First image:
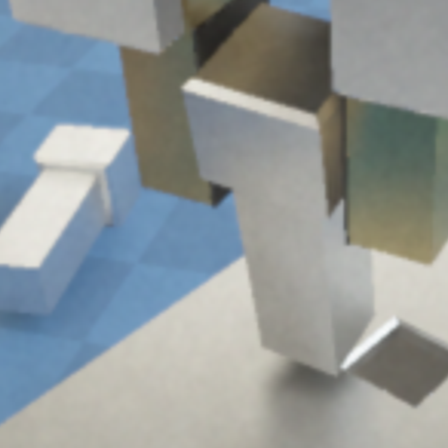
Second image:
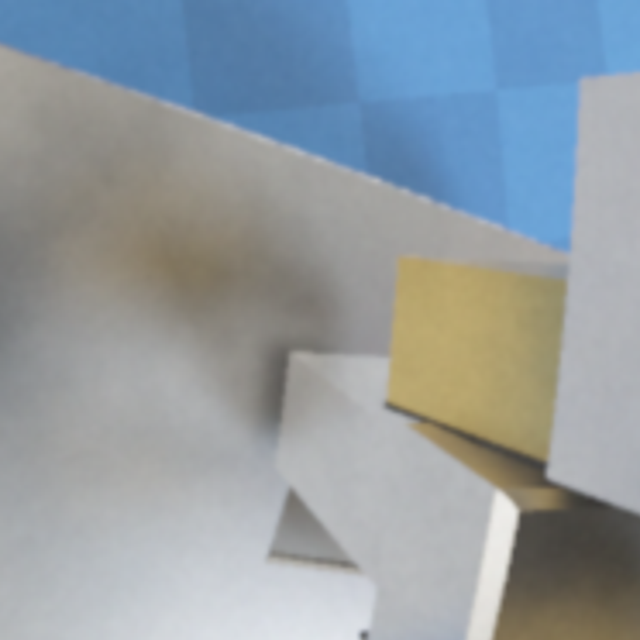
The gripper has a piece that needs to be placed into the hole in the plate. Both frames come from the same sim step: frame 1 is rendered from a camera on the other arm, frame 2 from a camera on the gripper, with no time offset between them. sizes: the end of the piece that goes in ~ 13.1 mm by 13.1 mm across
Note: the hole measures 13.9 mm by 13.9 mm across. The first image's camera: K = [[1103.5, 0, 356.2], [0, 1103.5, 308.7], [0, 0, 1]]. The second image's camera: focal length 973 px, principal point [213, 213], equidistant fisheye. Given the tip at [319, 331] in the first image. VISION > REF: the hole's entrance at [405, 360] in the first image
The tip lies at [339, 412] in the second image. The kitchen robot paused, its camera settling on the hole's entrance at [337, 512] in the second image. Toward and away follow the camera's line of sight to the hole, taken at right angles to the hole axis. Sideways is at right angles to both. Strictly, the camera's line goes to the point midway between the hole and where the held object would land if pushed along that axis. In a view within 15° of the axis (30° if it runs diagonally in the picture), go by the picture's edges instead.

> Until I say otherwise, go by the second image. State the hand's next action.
Swing the piece's back end 7° toward the top of the picture and 8° further from the camera, pivoting on its tip. Turn it 12° clockwise, as seen from its back end. Move the piece 10.2 mm toward the bottom of the picture and 9.2 mm further from the camera. Then guide it straight in.
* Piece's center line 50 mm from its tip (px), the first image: [288, 74]
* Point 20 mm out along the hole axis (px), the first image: [407, 258]
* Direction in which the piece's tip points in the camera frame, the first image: [0.05, 0.64, 0.77]
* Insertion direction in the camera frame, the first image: [0.01, 0.77, 0.64]
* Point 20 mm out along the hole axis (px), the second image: [432, 569]
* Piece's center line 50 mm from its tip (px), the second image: [579, 606]
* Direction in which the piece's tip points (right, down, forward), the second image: [-0.20, -0.07, 0.98]
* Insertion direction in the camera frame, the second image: [-0.38, -0.04, 0.93]
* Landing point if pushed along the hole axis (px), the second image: [322, 405]
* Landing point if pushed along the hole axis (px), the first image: [319, 350]

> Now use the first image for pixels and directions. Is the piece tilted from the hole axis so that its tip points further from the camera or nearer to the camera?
Further
